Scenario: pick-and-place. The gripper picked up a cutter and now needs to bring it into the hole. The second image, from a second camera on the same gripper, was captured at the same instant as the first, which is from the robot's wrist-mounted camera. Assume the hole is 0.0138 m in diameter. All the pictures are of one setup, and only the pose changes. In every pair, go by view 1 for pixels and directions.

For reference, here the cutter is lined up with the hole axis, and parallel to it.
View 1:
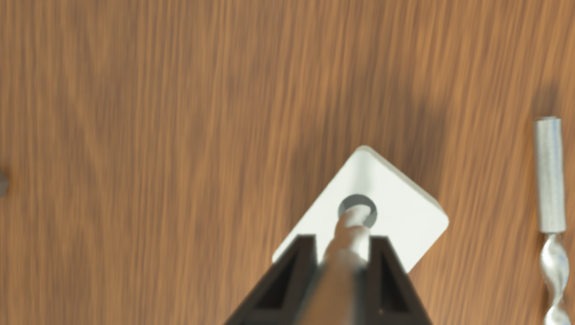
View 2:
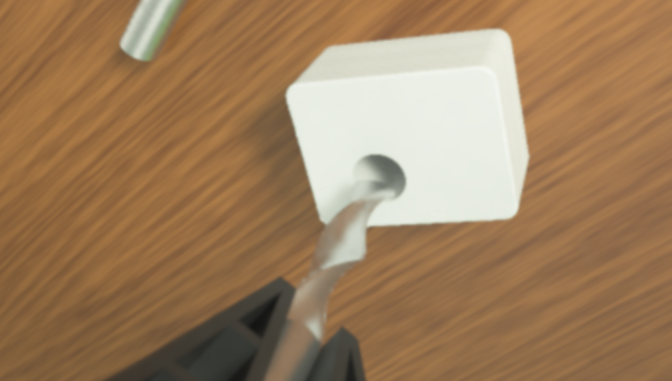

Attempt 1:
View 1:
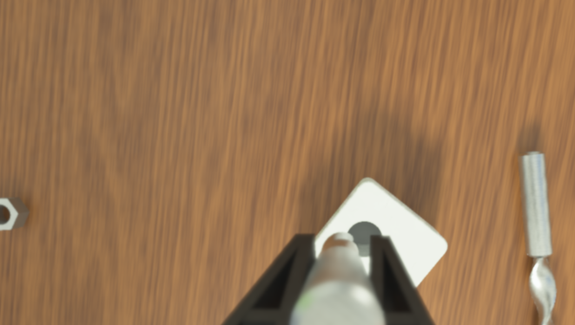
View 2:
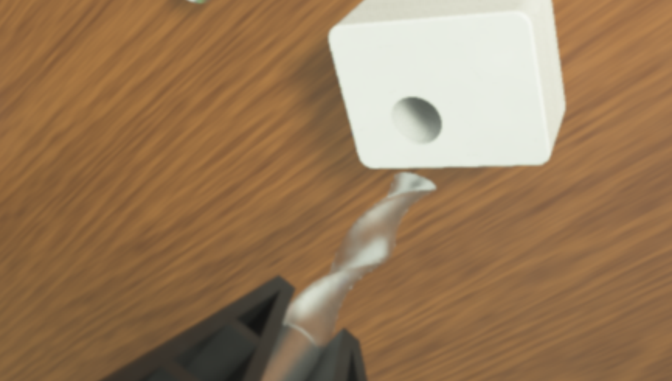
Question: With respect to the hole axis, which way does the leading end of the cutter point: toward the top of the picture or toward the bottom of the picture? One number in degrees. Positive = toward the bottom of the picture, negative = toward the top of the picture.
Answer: 6
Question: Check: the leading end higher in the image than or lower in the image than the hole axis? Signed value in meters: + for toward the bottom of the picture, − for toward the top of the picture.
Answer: -0.0012
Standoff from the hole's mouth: 0.0183 m
